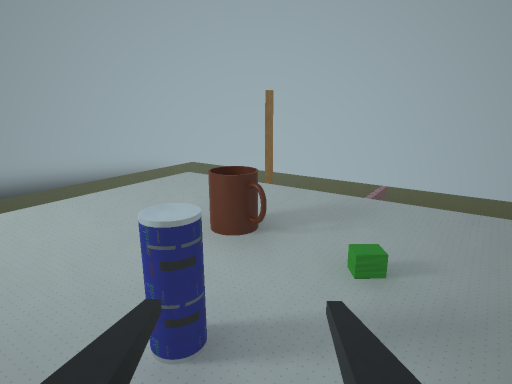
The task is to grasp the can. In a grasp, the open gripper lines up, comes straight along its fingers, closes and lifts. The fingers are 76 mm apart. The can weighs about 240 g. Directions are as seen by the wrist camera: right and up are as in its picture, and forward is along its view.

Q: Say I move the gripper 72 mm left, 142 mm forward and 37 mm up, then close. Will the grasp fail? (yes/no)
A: no

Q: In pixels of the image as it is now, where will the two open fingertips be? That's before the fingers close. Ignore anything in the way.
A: (124, 209) and (210, 209)
